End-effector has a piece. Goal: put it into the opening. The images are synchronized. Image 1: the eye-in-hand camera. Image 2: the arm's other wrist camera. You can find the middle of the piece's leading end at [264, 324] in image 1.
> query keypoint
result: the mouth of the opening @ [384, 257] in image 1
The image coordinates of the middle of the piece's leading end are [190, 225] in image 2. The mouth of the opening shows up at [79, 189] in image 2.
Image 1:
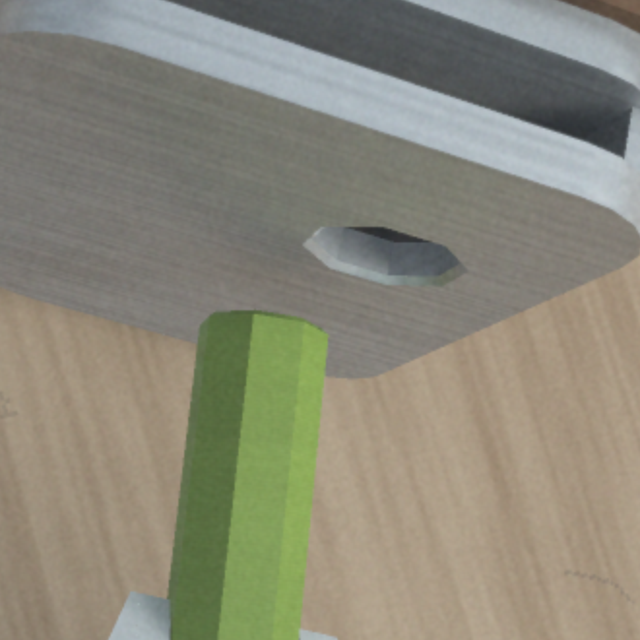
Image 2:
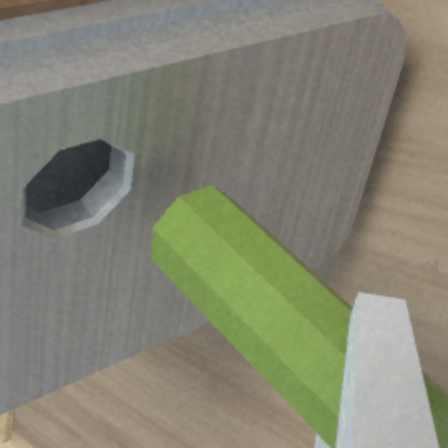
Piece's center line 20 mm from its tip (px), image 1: [242, 519]
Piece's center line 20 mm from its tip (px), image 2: [281, 314]
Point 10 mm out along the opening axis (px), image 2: [120, 240]
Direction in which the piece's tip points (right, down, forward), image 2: [-0.67, -0.49, 0.56]
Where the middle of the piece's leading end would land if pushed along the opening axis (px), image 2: [167, 199]
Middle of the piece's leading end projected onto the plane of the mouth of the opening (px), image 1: [275, 272]

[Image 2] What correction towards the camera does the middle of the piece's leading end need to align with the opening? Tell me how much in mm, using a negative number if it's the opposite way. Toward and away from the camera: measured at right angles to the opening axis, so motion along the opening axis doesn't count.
13.0

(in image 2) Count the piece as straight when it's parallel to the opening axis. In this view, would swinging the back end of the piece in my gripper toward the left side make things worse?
No

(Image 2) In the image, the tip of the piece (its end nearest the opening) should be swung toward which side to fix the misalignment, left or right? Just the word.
right

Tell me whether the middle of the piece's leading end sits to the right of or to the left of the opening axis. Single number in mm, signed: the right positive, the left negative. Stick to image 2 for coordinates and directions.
7.7

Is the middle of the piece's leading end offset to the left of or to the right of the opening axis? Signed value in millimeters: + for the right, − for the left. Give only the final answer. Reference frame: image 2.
7.7

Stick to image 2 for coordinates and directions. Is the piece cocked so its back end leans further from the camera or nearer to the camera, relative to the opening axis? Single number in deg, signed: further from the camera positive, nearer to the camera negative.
-5
